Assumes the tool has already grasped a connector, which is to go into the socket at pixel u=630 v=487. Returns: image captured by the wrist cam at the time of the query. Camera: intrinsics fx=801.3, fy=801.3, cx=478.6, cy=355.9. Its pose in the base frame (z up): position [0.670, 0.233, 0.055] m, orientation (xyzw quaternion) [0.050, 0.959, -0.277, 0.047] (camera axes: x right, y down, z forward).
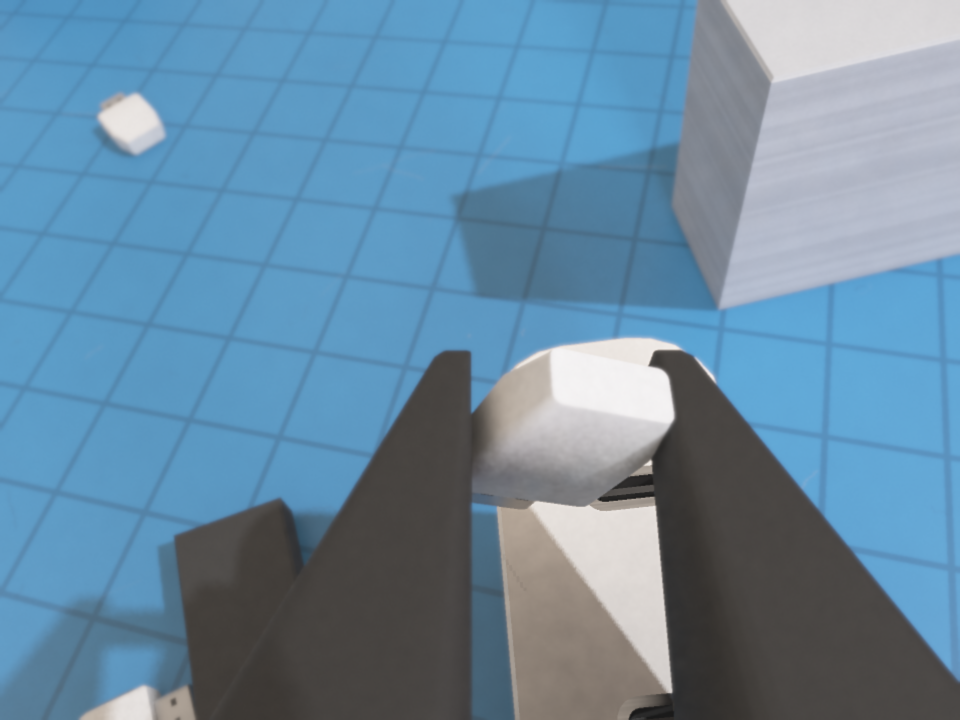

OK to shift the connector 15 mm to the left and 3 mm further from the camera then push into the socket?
No. That move goes the wrong way. Swing the connector's tail end 28.2° to the left, pivoting on its tip. Twist it 3.4° anticlockwise, as seen from its tail end. Move the connector 15 mm to the right and 3 mm further from the camera. Then slide it straight in.
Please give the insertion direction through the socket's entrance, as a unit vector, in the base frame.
[0.00, 0.00, -1.00]
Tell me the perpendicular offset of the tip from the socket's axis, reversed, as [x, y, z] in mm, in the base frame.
[-14.7, -2.6, 0.0]
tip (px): x=493, y=495
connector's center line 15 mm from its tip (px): x=559, y=435
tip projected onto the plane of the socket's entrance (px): x=501, y=524
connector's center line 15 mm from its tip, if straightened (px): x=475, y=429
